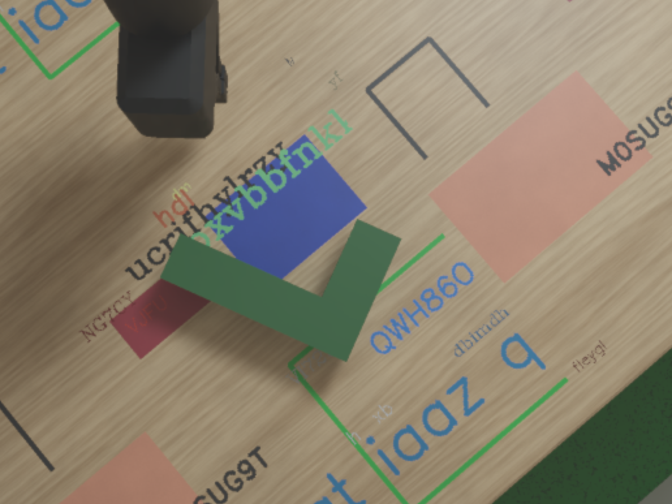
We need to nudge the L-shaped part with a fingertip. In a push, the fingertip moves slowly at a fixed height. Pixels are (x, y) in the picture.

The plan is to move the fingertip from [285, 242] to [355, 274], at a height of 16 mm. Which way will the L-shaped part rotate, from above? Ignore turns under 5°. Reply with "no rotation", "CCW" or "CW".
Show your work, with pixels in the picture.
In the picture, it goes mostly right.
The center of mass is at [292, 290].
The push's line passes above the center of mass.
Pushing right, above the center of mass, turns it clockwise.
Answer: CW
